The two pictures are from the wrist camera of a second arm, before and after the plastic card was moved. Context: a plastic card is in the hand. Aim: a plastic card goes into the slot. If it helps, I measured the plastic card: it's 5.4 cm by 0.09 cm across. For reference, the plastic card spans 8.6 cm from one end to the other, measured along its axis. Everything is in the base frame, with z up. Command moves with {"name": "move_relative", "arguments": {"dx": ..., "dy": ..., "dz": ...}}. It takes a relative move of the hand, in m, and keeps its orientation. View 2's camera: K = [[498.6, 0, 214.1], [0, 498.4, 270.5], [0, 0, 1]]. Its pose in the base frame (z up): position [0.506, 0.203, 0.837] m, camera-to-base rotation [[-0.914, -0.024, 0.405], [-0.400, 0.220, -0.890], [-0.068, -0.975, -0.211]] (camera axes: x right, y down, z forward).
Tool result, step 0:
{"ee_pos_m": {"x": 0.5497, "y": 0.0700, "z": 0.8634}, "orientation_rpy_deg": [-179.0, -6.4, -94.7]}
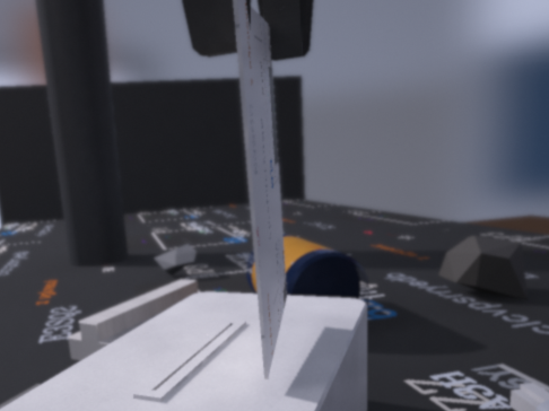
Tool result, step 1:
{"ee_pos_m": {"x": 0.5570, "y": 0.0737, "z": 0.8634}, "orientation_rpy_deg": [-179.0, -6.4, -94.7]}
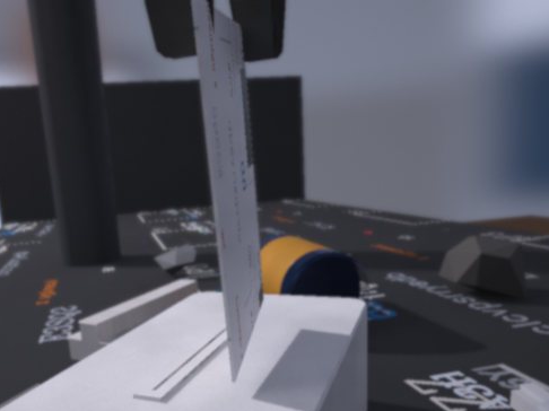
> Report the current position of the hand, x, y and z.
{"x": 0.5570, "y": 0.0737, "z": 0.8634}

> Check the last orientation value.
[-179.0, -6.4, -94.7]
